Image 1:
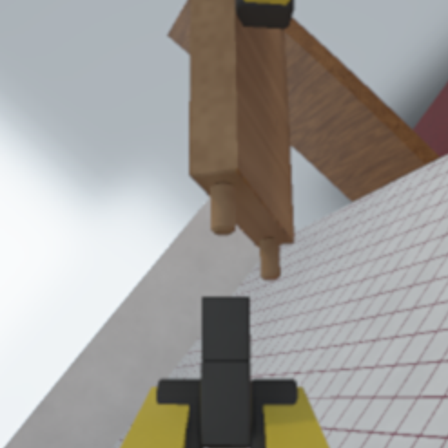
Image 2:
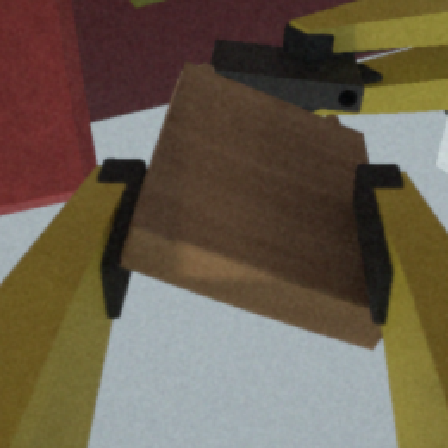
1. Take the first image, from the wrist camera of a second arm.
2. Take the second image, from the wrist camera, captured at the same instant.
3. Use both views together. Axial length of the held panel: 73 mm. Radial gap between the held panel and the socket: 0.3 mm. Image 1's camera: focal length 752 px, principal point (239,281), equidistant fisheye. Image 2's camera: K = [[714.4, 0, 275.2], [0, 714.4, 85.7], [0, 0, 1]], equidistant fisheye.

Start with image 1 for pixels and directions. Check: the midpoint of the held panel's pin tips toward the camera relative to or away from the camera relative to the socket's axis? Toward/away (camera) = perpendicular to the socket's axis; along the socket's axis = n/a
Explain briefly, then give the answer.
Image 1: tip at (249,258), socket at (227,320)
Image 2: tip at (269,96), socket at (285,91)
Let g be the gap along the axis, d the offset away from image 1's camera, and s the offset to the right in image 1
s ≈ 4.1 mm
In image 1 it looks 12.2 mm out along the axis: 0.98 g - 0.19 d = 12.2
In image 2 it looks -4.0 mm across the axis (right is positive): -0.98 d + 0.18 s = -4.0
Solving: g = 13.4 mm, d = 4.8 mm
So: Away
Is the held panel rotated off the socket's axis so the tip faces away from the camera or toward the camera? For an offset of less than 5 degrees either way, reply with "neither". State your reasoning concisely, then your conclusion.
Tip at (249,258)
50 mm back along its center line: (244,42)
If it were straight, that would be at (248,40)
The difference has a component of 2.2 px away from the camera
At about 2.36 px/mm, that's 2.2 / 2.36 = 0.9 mm
Its rear end leans asin(0.9 / 50) = 1° that way, so its tip points toward the camera
So: neither
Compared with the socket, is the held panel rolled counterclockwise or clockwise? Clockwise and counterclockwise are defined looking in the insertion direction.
Clockwise
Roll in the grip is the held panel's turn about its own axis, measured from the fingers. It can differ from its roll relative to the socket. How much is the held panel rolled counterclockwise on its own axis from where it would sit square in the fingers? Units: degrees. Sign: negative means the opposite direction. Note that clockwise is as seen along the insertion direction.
-22
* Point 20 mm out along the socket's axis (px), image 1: (228,218)
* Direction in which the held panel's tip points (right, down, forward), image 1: [0.02, 0.97, -0.25]
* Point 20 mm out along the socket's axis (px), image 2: (287,125)
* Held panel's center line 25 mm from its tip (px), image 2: (267,146)
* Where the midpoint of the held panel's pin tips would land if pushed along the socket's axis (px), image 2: (269,75)
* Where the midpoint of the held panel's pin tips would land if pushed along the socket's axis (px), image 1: (249,325)
